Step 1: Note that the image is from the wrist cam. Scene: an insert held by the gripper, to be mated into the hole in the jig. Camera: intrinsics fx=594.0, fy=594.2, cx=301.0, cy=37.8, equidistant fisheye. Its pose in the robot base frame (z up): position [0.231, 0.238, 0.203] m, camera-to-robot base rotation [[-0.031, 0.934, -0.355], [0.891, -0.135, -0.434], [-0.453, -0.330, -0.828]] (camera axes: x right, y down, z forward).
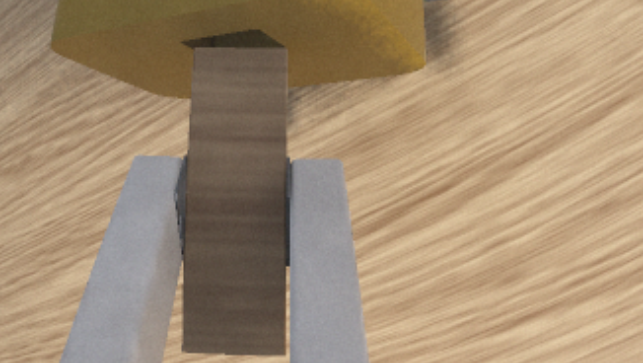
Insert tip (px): [242, 57]
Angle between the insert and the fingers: 45°
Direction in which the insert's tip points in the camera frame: [0.00, -0.92, 0.38]
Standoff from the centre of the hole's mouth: 3.4 mm
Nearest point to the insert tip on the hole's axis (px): [231, 57]
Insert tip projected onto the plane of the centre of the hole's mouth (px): [243, 45]
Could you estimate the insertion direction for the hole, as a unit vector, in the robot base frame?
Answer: [-1.00, 0.00, 0.00]
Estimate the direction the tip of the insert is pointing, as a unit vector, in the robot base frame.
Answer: [-1.00, -0.04, -0.01]
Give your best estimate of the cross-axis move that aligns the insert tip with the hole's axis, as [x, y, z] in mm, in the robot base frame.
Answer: [0.0, -2.3, 1.6]
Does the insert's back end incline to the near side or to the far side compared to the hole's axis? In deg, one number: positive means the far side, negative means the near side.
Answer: -2
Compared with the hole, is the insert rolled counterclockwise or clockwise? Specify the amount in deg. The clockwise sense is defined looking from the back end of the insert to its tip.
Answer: 28° clockwise
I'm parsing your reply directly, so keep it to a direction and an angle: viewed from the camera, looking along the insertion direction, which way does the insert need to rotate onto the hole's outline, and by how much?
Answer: counterclockwise 28°
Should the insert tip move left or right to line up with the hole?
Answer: Left
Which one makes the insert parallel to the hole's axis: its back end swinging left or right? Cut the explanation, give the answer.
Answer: Left
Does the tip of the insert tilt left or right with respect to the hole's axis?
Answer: Left
